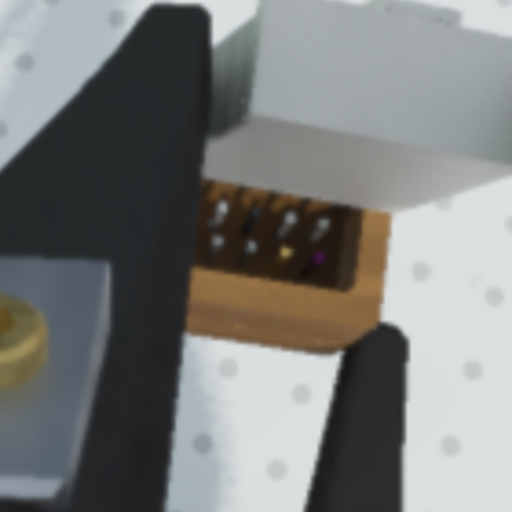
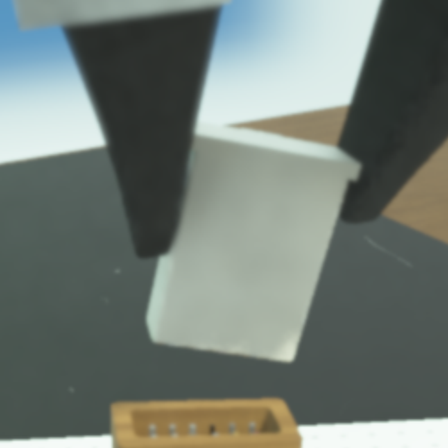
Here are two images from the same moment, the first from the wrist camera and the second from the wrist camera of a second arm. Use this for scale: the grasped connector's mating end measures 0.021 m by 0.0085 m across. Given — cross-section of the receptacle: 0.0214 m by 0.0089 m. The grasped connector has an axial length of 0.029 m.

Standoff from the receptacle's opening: 10.4 mm
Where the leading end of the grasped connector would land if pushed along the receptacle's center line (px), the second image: (214, 405)
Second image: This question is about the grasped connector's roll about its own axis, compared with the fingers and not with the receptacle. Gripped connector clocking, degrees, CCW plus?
-5.8°
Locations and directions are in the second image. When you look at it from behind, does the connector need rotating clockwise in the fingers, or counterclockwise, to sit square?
counterclockwise
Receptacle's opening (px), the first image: (239, 223)
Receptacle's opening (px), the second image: (204, 421)
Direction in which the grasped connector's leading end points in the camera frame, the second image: [-0.20, 0.85, 0.48]
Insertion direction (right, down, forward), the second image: [-0.02, 0.88, 0.47]
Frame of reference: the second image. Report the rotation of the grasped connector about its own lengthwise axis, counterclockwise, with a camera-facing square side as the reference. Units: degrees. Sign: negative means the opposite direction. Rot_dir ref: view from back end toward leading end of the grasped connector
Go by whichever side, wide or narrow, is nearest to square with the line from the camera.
+15.9
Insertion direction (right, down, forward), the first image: [-0.10, 0.34, 0.93]
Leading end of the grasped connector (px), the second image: (218, 340)
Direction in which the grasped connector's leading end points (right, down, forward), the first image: [-0.26, 0.27, 0.93]
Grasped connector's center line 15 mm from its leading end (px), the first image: (348, 113)
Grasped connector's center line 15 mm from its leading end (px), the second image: (244, 242)
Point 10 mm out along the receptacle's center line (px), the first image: (252, 201)
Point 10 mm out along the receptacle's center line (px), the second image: (208, 357)
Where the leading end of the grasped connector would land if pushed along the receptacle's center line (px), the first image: (273, 168)
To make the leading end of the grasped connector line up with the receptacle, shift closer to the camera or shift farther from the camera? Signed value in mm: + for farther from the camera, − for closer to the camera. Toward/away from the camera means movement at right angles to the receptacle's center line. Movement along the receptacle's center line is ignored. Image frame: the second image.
-5.6
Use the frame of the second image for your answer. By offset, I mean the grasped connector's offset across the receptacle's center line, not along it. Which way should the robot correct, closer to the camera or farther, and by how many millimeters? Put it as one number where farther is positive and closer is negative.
-5.6 mm
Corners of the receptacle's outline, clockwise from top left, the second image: (129, 409), (269, 406), (283, 433), (134, 437)
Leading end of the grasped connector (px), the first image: (289, 142)
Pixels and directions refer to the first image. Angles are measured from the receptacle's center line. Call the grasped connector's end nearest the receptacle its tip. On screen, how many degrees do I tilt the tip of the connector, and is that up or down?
3.7°, down
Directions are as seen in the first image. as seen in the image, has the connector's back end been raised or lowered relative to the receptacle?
it's been lowered.
